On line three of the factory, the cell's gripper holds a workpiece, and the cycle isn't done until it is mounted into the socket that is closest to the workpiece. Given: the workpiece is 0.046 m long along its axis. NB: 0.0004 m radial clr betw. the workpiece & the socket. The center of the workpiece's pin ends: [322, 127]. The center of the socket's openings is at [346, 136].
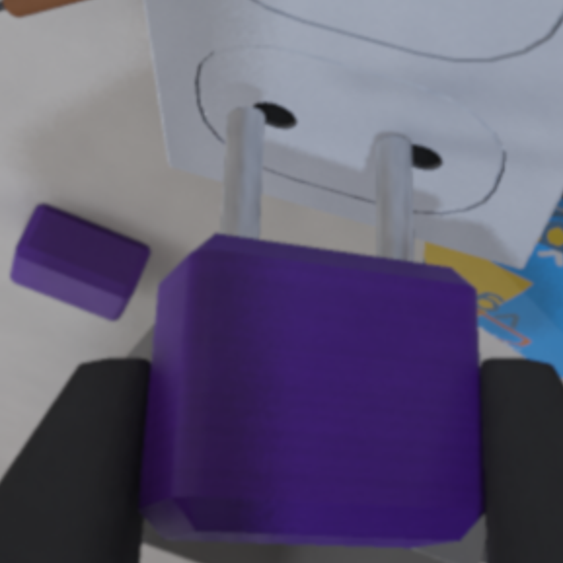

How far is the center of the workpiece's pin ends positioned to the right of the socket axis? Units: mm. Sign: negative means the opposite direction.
-3.2
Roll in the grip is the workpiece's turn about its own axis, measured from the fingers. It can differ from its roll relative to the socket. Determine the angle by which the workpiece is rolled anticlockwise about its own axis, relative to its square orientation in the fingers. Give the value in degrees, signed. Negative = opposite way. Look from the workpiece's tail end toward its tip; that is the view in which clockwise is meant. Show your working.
Across its tip, its midline runs from [229, 109] to [409, 143]
Square in the fingers, that would run from [224, 127] to [419, 127]
So it's rolled about 25° clockwise
=> -25
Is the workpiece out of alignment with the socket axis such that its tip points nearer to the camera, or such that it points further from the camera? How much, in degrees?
4° nearer
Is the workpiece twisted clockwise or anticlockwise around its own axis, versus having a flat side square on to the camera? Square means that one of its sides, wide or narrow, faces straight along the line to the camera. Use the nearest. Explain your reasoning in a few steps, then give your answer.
Across its tip, its midline runs from [229, 109] to [409, 143]
Square to the camera, that would run from [224, 125] to [419, 129]
So it's rolled about 22° clockwise
=> Clockwise
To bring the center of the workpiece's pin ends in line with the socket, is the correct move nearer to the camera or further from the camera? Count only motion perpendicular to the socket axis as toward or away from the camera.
Further
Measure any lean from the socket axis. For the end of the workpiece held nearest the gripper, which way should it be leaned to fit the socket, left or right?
left
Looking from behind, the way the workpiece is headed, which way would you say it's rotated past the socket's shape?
Clockwise.
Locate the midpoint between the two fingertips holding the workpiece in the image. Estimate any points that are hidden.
[316, 366]
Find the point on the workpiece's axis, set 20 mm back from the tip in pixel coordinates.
[318, 290]
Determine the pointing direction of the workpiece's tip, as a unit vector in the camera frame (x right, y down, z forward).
[0.00, -0.90, 0.44]
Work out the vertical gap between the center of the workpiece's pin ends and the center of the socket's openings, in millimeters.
3.4
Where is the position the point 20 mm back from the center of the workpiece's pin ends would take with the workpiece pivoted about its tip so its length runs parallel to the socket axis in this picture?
[269, 277]
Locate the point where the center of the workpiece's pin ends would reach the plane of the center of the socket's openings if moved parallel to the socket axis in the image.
[330, 104]
